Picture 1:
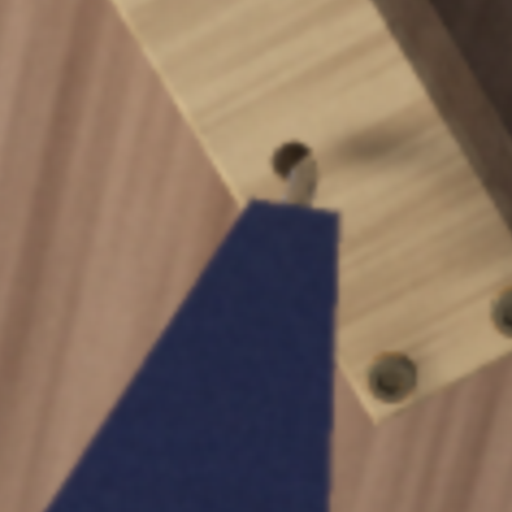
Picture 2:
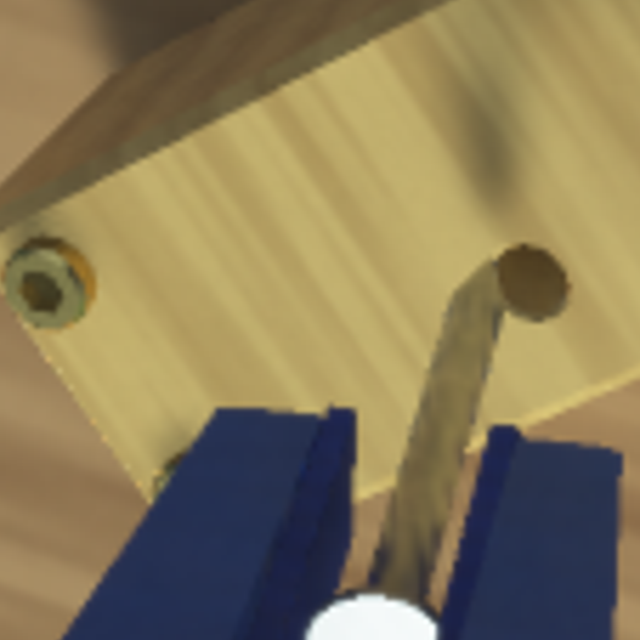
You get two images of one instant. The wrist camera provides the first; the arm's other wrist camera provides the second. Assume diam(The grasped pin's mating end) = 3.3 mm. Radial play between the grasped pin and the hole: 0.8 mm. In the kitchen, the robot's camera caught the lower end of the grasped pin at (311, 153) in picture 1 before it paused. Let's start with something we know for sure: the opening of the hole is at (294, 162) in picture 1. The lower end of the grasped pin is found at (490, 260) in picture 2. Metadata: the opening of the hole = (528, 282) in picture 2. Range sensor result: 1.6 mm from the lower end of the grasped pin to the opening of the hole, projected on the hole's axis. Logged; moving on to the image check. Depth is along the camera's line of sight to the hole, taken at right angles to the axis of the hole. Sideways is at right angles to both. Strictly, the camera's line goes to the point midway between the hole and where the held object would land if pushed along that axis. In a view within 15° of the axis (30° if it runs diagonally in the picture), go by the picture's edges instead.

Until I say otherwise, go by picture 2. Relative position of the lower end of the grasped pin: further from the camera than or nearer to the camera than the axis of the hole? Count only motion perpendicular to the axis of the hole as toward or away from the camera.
nearer
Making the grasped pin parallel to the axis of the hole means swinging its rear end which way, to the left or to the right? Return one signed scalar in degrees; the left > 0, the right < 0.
+10
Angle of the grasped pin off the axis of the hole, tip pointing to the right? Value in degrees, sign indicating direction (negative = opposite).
-10
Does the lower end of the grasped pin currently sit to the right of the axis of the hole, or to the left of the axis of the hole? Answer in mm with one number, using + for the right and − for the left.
-3
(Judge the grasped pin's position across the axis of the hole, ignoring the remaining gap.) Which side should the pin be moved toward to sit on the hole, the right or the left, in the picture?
right
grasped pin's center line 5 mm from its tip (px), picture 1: (304, 177)
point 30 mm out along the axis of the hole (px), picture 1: (247, 267)
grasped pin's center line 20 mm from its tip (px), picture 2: (434, 457)
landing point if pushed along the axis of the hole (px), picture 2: (499, 247)
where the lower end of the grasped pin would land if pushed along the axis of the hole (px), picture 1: (313, 149)
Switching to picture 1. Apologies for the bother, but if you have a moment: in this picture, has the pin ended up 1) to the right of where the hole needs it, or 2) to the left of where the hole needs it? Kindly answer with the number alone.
1
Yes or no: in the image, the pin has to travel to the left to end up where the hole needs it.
Yes
